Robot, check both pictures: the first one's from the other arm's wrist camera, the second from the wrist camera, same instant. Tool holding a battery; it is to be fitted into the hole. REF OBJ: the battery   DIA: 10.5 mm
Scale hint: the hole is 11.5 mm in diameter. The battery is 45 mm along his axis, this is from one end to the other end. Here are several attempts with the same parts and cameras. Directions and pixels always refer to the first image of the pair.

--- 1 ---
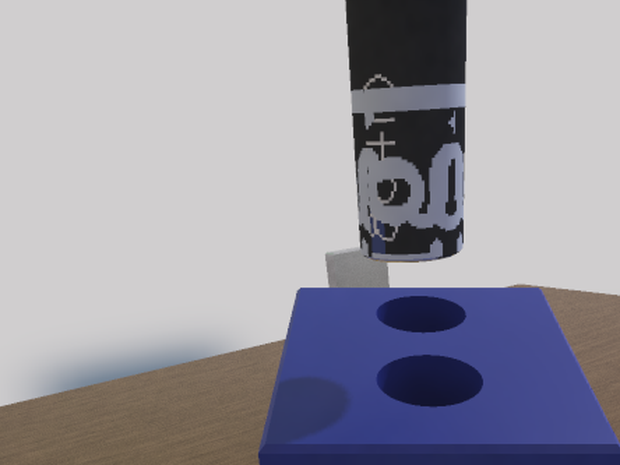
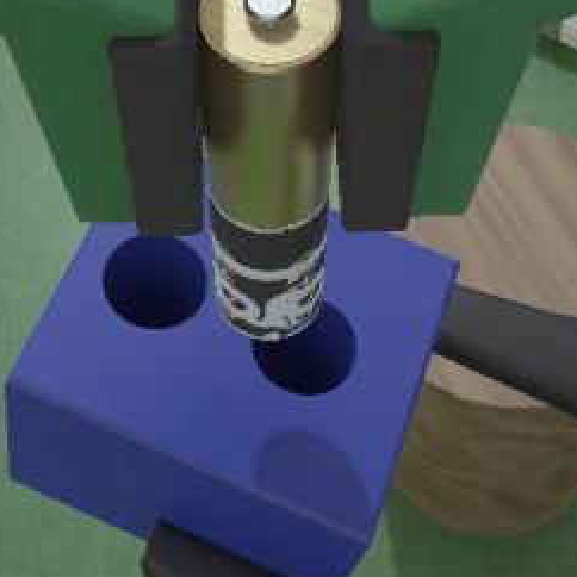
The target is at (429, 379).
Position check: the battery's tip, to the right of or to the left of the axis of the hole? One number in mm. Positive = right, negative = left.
-2.5

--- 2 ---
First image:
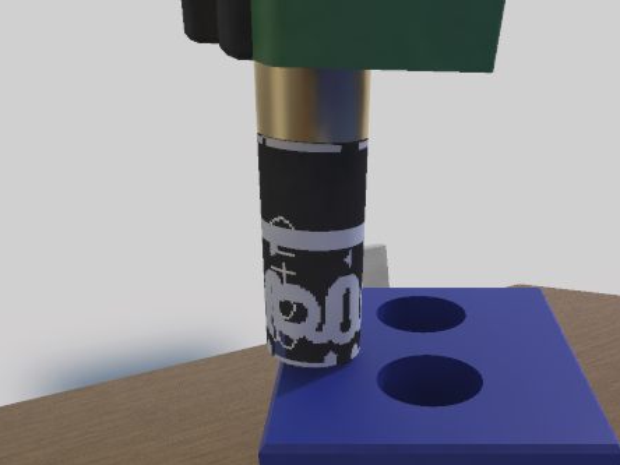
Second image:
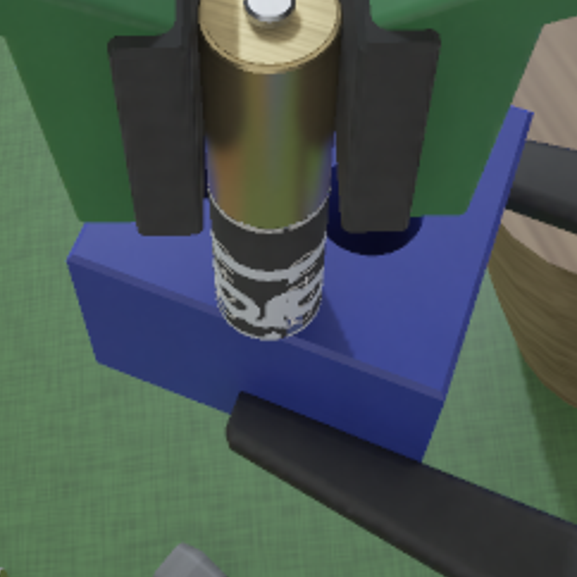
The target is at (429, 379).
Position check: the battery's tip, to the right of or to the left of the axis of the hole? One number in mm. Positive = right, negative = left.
-12.9

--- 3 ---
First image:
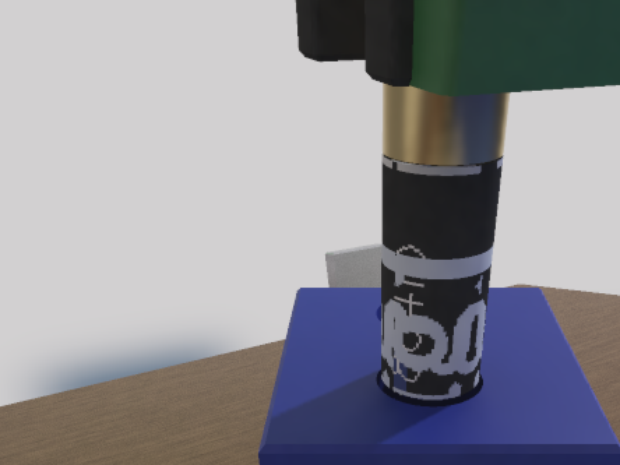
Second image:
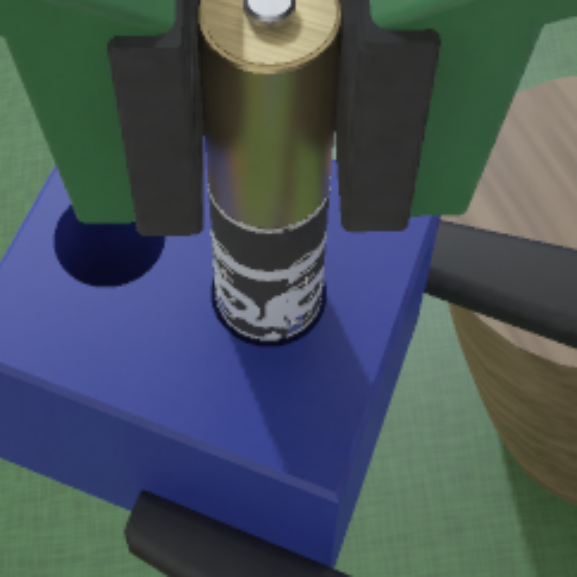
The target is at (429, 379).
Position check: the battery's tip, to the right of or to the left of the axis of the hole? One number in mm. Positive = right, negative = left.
0.0

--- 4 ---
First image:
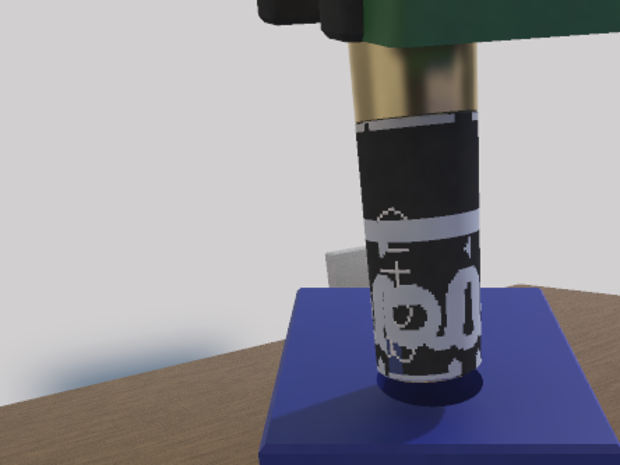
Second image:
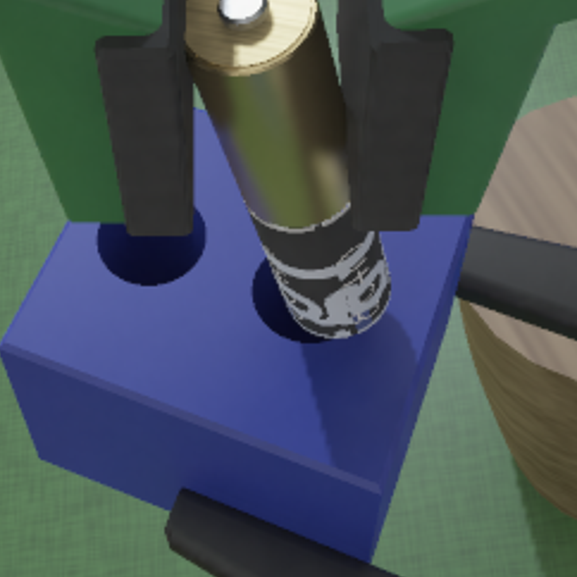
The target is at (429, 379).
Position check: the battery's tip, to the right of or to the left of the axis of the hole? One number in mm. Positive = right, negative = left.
-0.1

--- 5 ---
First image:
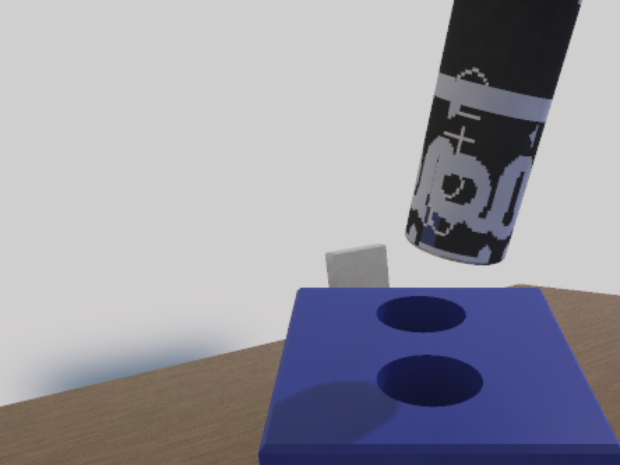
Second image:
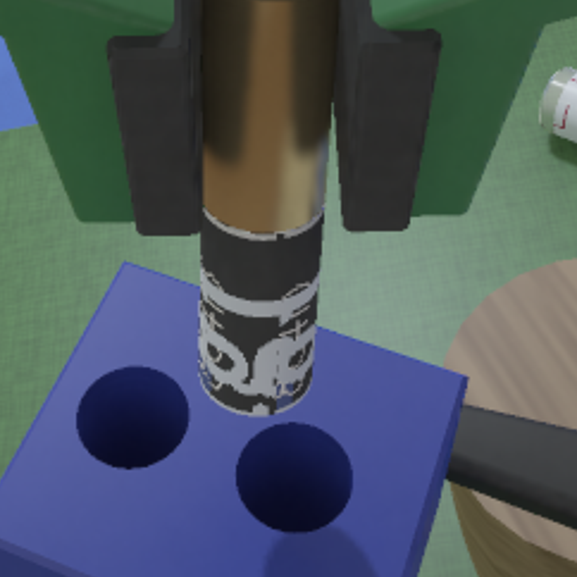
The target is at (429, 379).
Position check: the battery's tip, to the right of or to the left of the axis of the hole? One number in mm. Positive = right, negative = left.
1.7

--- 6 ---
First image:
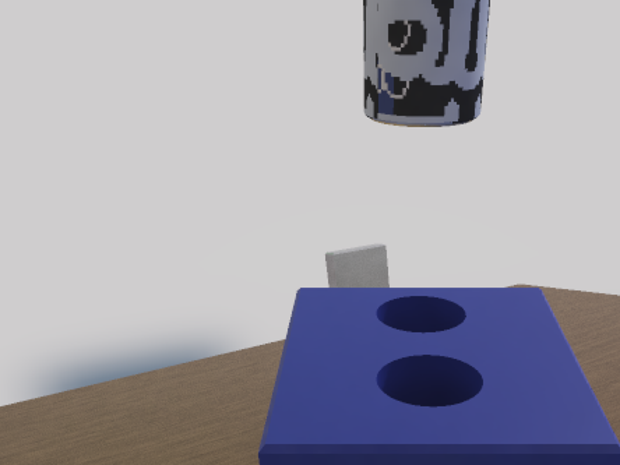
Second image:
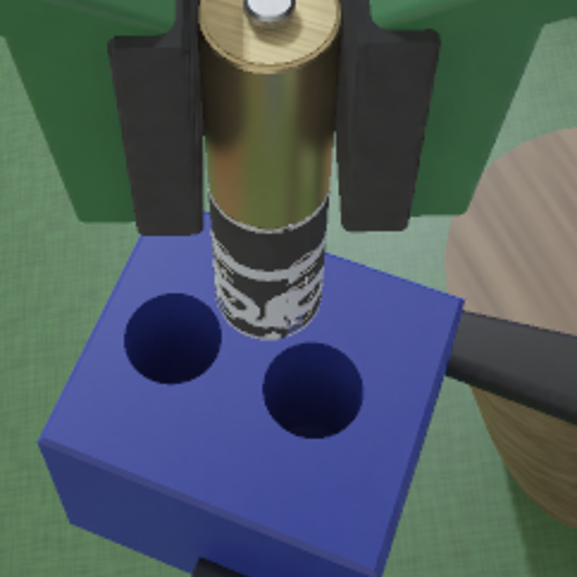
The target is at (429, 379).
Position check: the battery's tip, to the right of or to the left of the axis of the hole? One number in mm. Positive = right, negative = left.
-2.0
